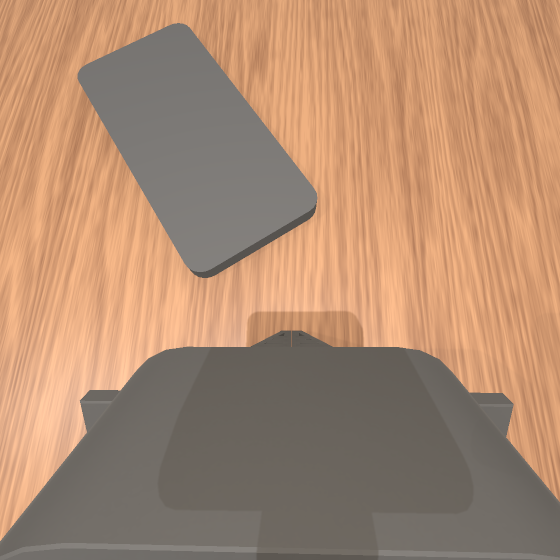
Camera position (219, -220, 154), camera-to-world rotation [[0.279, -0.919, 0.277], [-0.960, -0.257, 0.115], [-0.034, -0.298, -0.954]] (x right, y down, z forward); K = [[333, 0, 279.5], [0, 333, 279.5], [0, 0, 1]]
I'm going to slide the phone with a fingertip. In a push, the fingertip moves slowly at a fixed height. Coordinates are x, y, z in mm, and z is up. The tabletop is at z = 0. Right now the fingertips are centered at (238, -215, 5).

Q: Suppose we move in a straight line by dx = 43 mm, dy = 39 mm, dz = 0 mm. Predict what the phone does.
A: It slides along with almost no turn.

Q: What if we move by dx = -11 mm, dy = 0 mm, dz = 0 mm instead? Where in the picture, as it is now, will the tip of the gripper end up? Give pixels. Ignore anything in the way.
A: (284, 363)
